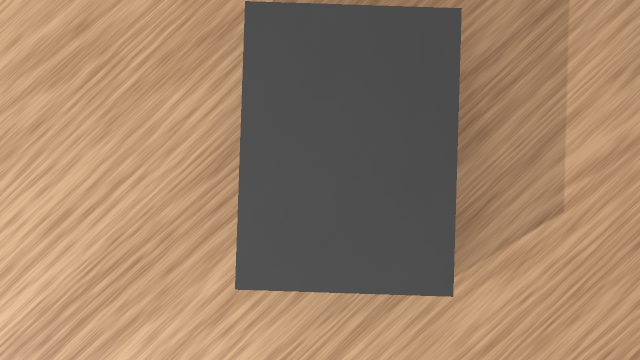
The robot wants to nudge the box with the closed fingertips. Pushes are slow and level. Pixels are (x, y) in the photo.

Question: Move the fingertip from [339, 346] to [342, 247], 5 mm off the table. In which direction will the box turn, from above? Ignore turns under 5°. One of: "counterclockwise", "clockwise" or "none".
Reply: none
